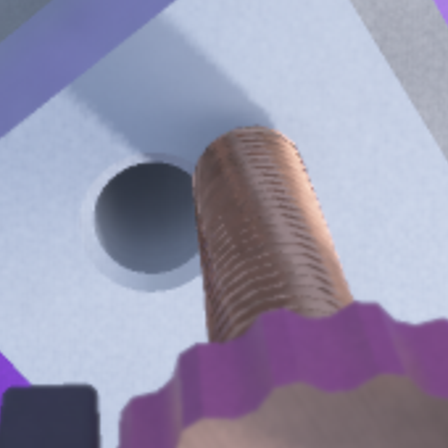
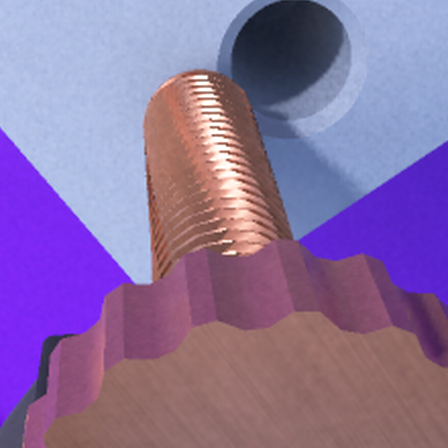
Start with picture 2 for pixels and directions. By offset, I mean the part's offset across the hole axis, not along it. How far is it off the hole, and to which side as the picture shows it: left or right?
14.5 mm to the left
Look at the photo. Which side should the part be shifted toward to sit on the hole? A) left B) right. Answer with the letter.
B
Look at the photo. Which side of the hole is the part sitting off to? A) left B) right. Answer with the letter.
A
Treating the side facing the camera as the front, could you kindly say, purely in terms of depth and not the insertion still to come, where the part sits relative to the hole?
Behind it
